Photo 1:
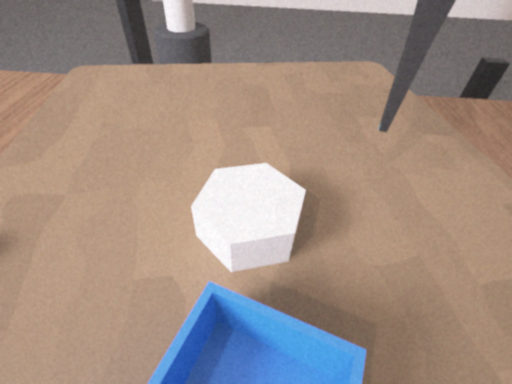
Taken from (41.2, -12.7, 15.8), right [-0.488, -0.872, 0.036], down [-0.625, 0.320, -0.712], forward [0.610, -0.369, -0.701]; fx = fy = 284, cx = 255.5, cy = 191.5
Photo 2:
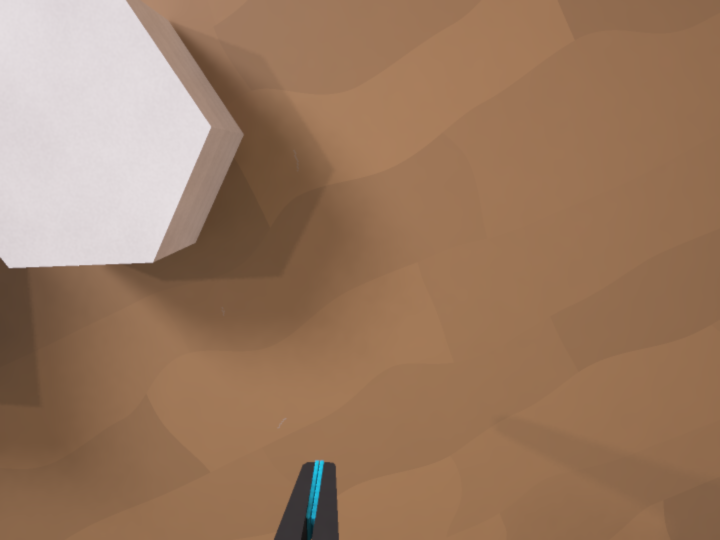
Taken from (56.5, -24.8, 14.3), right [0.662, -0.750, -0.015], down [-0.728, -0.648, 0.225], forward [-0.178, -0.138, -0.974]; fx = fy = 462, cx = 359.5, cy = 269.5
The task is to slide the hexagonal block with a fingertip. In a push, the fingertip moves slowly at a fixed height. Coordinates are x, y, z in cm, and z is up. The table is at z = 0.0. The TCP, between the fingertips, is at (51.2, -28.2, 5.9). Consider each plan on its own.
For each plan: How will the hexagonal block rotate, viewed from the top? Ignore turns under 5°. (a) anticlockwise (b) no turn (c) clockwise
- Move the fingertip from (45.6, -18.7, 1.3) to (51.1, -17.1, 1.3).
c
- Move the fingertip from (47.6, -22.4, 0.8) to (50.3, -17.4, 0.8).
c
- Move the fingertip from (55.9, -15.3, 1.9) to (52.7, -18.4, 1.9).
b
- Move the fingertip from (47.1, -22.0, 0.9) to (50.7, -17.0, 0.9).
c
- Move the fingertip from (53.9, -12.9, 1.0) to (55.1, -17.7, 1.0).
c
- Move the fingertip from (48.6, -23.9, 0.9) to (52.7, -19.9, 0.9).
a
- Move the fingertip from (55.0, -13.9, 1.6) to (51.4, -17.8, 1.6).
a
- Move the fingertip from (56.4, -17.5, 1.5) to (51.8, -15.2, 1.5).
a
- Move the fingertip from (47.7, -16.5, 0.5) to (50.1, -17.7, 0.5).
b
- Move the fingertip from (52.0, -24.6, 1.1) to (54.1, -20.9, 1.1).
a
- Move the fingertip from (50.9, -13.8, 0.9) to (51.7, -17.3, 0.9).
b
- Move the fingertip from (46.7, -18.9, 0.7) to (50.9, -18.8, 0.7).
b
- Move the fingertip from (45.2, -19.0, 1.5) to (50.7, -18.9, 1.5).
b
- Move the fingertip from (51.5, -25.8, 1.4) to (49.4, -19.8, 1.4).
c
